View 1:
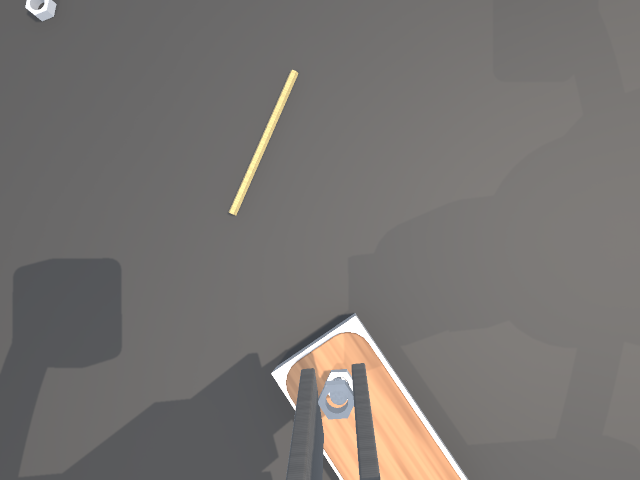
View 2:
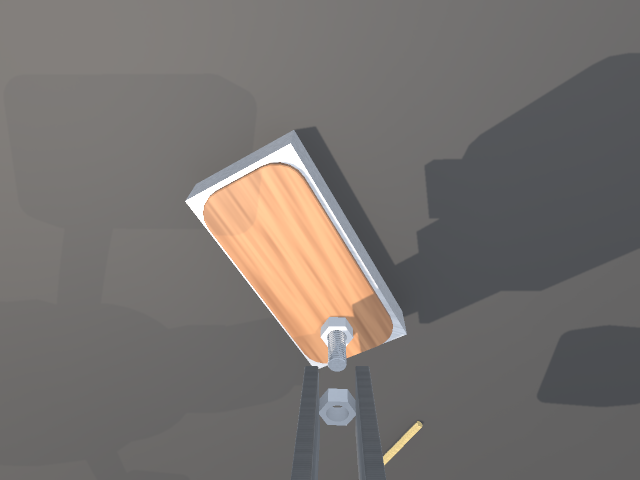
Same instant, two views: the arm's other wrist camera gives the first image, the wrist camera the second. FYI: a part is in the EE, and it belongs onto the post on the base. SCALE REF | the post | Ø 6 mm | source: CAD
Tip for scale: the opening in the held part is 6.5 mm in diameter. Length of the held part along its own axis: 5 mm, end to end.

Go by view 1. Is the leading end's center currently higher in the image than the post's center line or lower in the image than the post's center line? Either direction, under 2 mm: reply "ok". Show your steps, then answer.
Leading end at (337,396), post at (338,395)
Gap along the axis ≈ 11.3 mm
Pushed straight on, it lands at (338,387)
Its miss has a component of 8.5 px up in the image
Scale that way ≈ 3.2 px/mm
Offset = 8.5 / 3.2 = 2.7 mm
=> higher
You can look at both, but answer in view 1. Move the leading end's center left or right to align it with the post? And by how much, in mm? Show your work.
Leading end at (337,396), post at (338,395)
Gap along the axis ≈ 11.3 mm
Pushed straight on, it lands at (338,387)
Its miss has a component of 0.8 px left
Scale that way ≈ 3.13 px/mm
Offset = 0.8 / 3.13 = 0.3 mm
=> 0.3 mm right
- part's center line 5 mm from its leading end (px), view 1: (336,401)
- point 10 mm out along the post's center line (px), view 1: (338,404)
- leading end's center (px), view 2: (337,399)
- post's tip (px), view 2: (337,365)
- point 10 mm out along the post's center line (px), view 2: (337,390)
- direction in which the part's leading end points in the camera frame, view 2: [0.03, -0.47, 0.88]
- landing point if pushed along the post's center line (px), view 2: (337,371)
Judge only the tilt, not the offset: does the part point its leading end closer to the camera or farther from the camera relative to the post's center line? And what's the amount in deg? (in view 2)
2° farther
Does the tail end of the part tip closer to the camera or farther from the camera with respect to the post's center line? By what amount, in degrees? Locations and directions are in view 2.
2° closer
